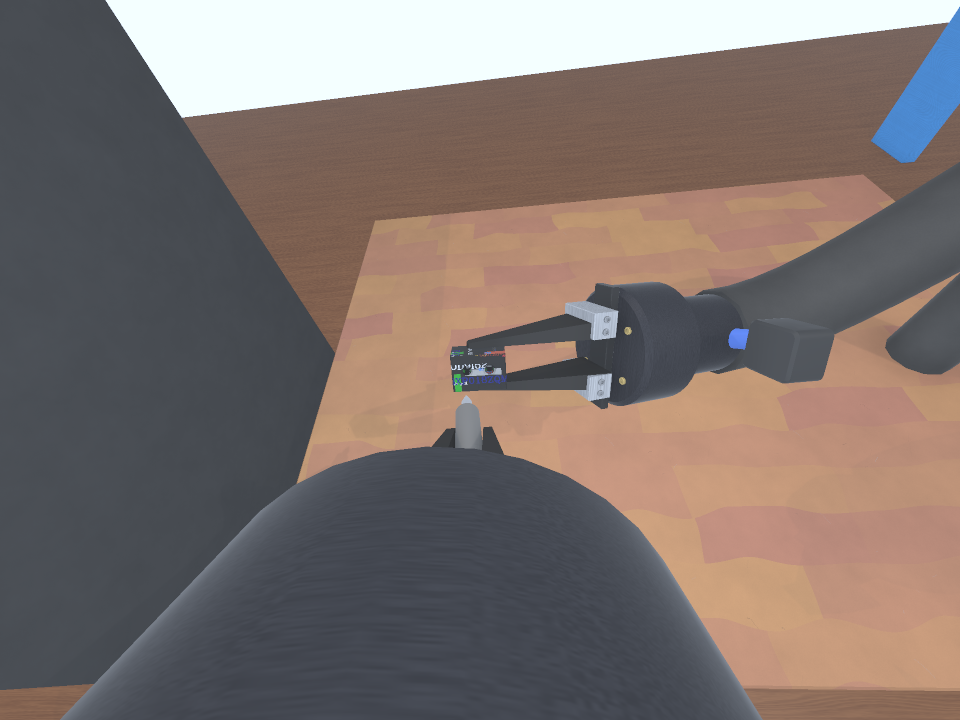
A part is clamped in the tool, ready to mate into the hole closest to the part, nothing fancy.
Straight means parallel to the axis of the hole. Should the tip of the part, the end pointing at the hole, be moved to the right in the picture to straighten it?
Yes

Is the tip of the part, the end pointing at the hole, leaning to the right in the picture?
No

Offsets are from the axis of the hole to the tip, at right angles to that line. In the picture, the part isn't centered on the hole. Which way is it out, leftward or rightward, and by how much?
Rightward, 1.2 mm

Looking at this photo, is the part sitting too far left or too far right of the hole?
It's sitting too far right.

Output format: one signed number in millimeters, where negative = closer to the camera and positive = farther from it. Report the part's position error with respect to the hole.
1.5
